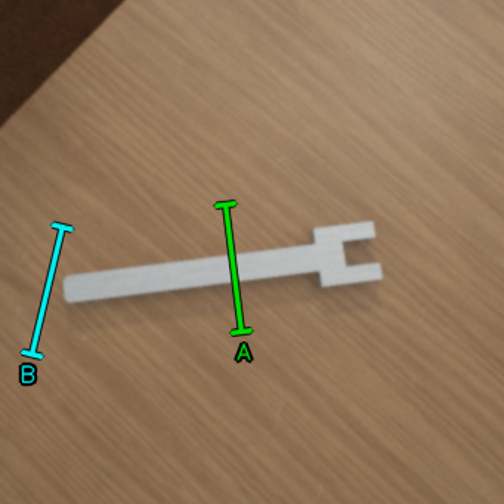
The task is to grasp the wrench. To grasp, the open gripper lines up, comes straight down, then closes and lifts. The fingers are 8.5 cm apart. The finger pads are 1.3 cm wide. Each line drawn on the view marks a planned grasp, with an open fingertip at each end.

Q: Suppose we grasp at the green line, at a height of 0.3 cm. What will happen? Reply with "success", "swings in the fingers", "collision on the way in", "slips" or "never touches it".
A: success
